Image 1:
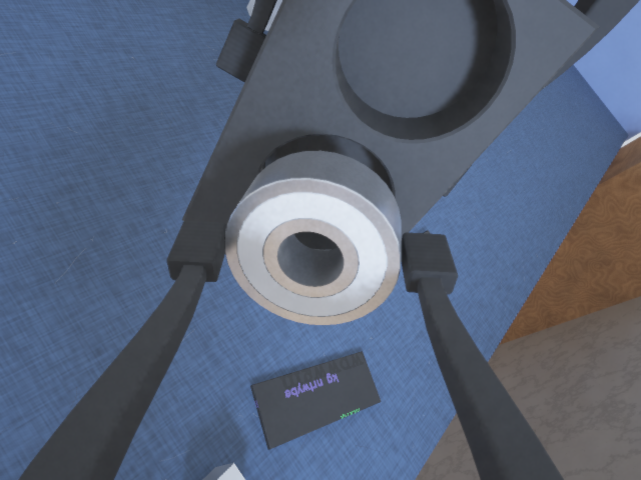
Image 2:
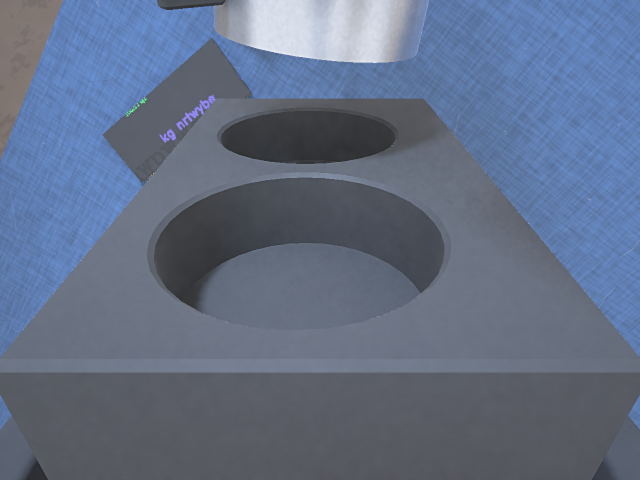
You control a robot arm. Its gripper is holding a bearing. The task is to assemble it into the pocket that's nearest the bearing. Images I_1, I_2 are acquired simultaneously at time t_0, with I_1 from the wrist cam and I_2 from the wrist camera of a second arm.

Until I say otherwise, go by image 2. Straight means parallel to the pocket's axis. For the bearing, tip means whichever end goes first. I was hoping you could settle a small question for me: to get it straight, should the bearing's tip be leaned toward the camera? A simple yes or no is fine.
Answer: Yes
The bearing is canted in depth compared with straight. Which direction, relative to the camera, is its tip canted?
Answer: Away from the camera
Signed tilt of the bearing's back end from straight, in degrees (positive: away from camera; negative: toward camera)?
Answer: -3°
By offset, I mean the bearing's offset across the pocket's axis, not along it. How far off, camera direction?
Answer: 6.1 mm too close to the camera.
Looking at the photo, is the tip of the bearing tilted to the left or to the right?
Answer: To the left.
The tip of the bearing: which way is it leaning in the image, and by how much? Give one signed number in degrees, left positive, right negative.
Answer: 6°
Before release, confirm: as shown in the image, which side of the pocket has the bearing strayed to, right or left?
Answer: Right
